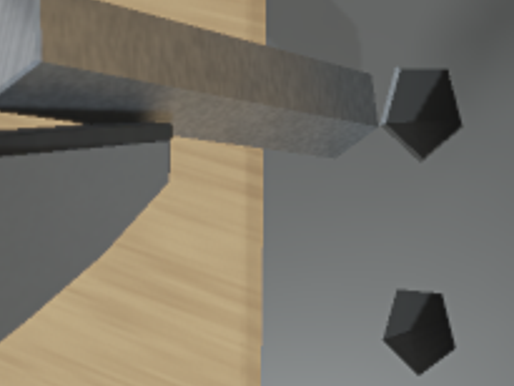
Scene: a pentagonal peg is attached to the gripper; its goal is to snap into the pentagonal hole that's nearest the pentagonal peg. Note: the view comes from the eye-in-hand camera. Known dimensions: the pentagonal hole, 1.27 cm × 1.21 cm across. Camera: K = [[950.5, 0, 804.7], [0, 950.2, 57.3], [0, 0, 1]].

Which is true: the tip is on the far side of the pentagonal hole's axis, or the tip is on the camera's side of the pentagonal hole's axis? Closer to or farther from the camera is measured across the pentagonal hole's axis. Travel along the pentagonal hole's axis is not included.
far side
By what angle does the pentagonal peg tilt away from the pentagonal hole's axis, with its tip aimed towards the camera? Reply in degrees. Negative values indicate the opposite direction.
-5
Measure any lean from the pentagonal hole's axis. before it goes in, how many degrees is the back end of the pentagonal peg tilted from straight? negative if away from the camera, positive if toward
+5°
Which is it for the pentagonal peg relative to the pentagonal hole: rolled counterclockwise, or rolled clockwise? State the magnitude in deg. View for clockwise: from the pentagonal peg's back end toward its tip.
0°
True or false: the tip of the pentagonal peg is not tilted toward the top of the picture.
True
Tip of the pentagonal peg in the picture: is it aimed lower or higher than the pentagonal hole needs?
lower
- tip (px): (343, 111)
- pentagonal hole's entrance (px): (421, 109)
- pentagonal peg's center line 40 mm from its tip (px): (22, 45)
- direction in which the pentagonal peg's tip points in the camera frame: [0.24, 0.20, 0.95]
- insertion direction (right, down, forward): [0.32, 0.01, 0.95]
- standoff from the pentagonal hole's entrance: 9 mm
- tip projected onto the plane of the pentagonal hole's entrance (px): (394, 109)
